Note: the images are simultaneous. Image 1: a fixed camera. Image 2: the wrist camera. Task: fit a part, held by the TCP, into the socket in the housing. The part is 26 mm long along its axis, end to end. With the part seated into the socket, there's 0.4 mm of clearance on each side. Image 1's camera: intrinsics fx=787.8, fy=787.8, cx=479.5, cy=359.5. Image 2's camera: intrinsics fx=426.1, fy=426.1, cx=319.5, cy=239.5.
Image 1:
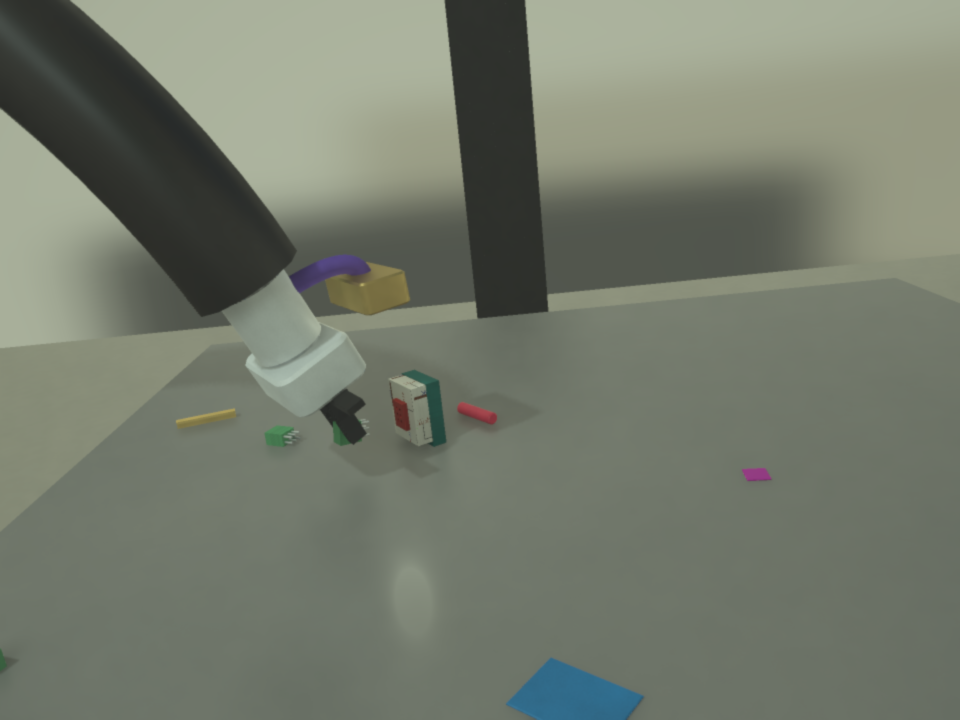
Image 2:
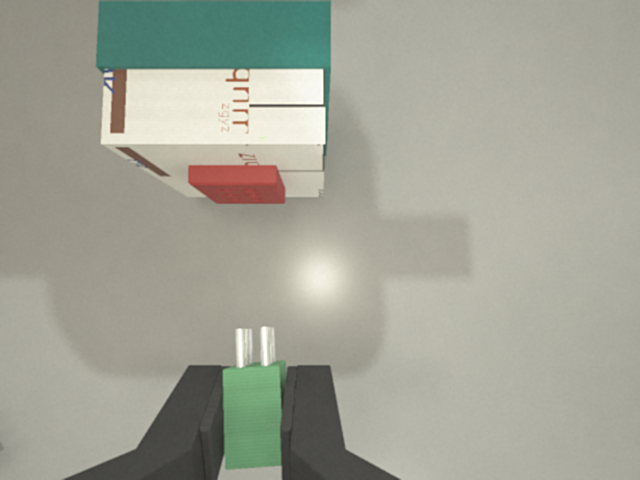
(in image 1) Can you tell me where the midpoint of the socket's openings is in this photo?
(399, 415)
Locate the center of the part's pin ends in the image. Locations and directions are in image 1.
(367, 427)
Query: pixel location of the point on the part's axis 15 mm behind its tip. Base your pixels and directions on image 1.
(349, 431)
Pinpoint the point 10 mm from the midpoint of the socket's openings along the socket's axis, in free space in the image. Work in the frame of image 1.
(387, 418)
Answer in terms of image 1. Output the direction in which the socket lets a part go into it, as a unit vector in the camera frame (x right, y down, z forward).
[0.83, -0.25, 0.50]
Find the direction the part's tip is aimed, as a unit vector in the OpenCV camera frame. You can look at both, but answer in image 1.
[0.79, -0.14, 0.59]
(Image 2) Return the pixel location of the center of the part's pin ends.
(255, 328)
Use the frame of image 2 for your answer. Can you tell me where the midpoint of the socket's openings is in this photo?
(242, 195)
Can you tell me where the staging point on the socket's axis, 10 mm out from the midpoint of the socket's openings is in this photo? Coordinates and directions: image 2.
(241, 239)
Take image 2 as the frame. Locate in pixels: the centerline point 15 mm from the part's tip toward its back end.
(258, 399)
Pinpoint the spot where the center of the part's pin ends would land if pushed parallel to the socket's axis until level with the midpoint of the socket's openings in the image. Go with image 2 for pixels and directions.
(257, 195)
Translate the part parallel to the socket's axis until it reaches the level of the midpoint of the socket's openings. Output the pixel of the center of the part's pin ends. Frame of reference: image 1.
(401, 416)
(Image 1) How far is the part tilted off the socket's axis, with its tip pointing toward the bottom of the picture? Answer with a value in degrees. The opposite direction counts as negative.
5
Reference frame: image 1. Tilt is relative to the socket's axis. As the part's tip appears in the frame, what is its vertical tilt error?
Tip tilted down
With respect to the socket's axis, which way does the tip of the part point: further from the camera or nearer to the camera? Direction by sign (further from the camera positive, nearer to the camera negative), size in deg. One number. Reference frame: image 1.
6
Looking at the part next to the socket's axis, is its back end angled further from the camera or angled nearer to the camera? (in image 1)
Nearer
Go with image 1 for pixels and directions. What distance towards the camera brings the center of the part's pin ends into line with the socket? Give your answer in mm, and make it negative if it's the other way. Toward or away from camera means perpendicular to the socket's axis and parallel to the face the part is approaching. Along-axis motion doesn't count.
-3
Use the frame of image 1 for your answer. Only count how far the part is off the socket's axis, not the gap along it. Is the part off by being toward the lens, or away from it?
Toward the lens, 3 mm.
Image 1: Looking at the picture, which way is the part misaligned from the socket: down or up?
Down
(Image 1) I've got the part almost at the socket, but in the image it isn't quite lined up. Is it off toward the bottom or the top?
bottom
